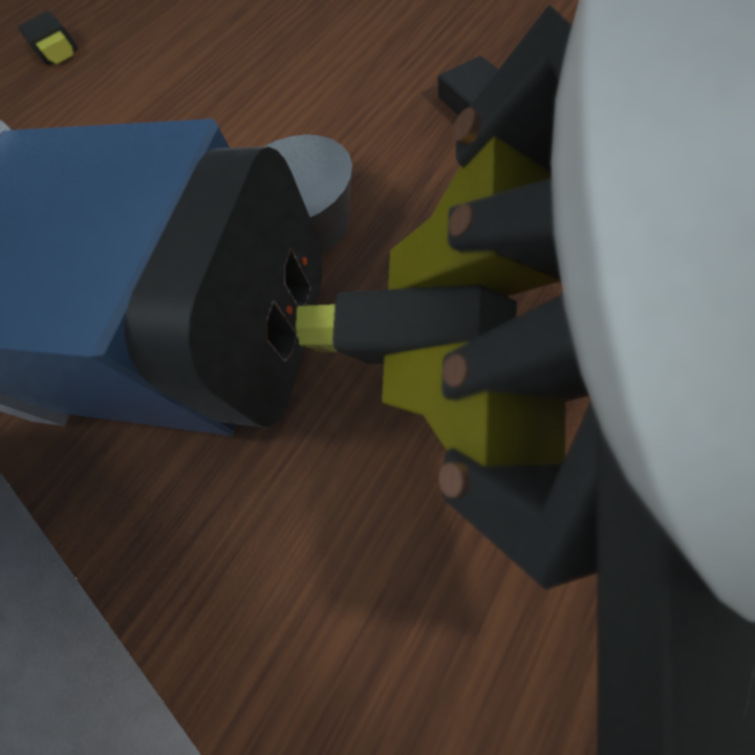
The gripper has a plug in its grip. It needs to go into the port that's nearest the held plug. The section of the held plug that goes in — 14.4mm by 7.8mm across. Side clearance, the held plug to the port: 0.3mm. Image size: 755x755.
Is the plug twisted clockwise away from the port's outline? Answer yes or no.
No

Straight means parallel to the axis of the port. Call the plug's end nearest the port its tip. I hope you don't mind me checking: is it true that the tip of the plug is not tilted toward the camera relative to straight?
Yes

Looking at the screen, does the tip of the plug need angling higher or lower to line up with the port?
Higher

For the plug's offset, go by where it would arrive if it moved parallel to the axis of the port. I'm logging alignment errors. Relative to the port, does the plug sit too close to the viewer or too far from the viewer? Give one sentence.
It sits too close to the viewer.

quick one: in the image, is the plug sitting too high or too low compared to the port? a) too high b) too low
a

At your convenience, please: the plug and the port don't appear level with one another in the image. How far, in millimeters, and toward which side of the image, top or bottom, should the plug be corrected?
Toward the bottom, 1.2 mm

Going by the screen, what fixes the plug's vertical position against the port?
Bring it lower
